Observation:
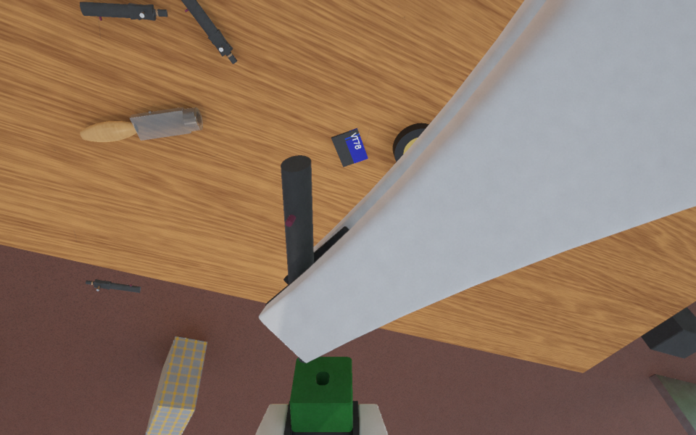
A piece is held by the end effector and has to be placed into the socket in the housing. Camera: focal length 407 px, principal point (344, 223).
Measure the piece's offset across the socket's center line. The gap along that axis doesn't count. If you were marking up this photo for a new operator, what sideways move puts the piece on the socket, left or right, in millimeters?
Right, 4.3 mm
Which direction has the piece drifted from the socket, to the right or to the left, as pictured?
It has drifted to the left.
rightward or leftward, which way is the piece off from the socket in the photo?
leftward
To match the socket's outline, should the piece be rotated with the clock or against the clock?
against
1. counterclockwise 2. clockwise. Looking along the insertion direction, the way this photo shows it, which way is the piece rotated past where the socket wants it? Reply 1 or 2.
2
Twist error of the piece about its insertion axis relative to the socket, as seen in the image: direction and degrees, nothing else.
clockwise 11°
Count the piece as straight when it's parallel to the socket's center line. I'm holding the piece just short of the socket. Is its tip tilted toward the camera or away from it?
Away from the camera.
